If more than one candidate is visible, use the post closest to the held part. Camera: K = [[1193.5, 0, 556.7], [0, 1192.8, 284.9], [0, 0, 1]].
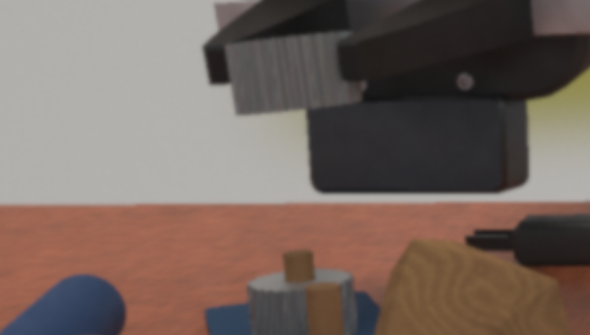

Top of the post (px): (322, 285)
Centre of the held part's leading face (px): (299, 107)
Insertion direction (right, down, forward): [0.04, 0.97, 0.22]
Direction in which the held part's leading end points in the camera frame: [0.11, 0.97, 0.20]
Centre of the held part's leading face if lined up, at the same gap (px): (306, 107)
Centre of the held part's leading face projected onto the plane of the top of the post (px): (315, 286)
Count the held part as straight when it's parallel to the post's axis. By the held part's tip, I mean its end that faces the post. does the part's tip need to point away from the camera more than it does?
yes
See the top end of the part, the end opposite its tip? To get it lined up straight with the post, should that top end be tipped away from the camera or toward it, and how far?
Toward the camera, 1.9 degrees.
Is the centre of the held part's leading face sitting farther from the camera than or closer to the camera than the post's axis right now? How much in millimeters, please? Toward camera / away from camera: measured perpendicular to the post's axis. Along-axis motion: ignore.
Can't tell exactly from this view: probably between 5.0 mm closer and 5.0 mm farther. A closer look or another angle would help.
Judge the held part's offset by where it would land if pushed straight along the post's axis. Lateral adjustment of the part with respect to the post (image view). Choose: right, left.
Right
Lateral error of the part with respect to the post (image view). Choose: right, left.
Left
